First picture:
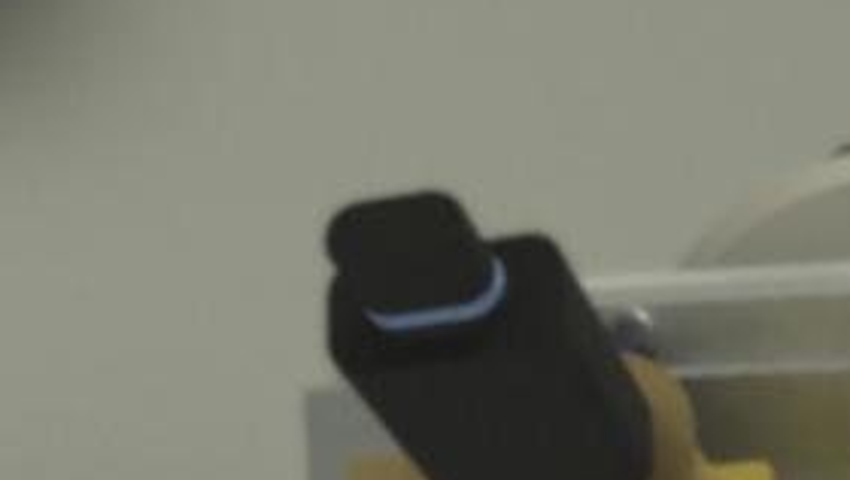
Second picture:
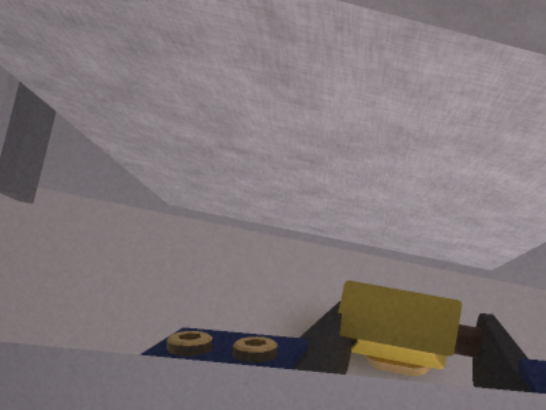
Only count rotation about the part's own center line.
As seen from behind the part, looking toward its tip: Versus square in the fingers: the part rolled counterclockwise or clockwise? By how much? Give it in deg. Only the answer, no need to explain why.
6° clockwise
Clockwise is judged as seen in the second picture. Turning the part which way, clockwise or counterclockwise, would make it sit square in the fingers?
Counterclockwise
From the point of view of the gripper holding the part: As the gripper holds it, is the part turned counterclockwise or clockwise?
Clockwise
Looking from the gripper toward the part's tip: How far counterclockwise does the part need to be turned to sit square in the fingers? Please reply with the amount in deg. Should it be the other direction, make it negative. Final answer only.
6
